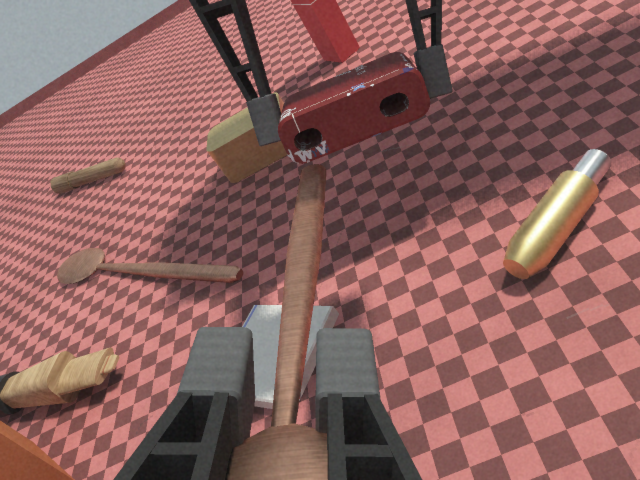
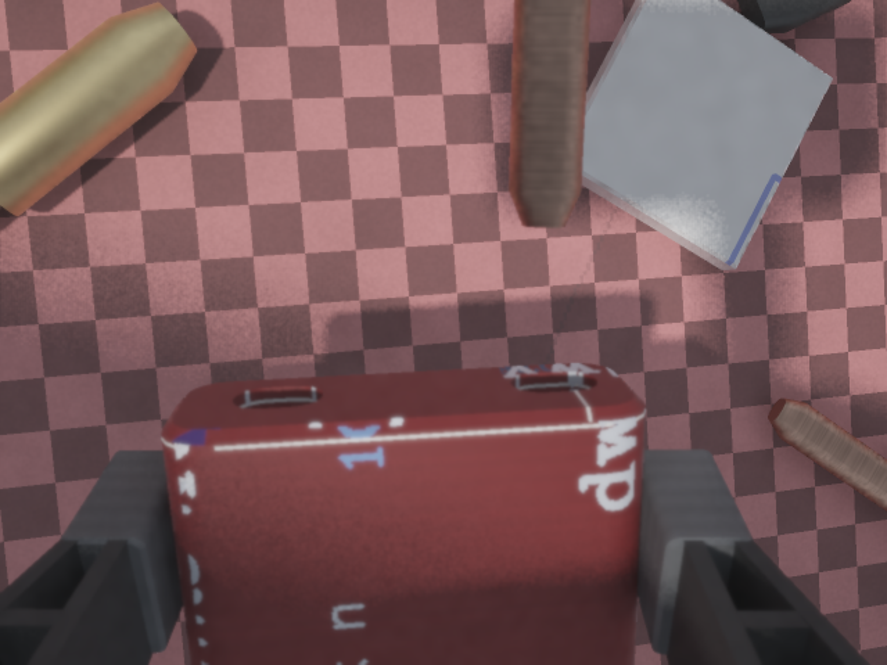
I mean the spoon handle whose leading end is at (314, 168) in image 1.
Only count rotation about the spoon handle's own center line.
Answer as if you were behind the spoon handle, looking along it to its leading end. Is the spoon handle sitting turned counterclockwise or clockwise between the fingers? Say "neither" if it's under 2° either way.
Counterclockwise
